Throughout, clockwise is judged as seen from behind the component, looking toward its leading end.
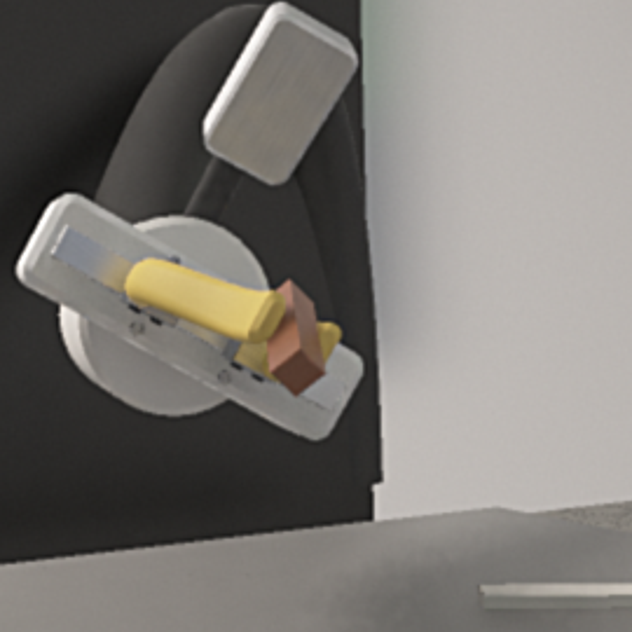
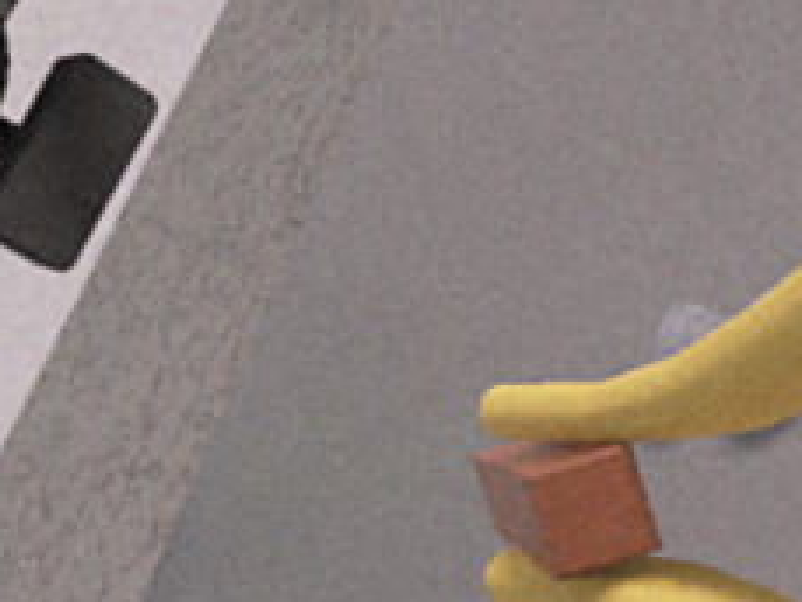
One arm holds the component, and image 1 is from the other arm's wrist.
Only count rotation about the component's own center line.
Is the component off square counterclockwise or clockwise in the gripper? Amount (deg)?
counterclockwise, 15°
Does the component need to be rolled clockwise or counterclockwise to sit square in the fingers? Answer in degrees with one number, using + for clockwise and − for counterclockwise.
15
